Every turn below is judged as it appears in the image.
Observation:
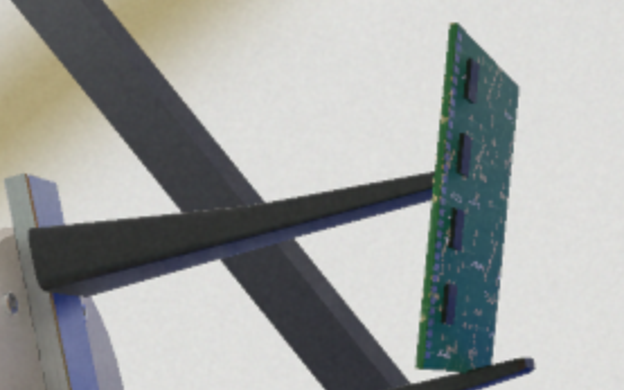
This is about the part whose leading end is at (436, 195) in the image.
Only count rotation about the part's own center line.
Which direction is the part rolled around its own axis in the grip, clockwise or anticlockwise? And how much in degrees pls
19.1 degrees clockwise
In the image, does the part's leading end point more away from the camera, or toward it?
Toward
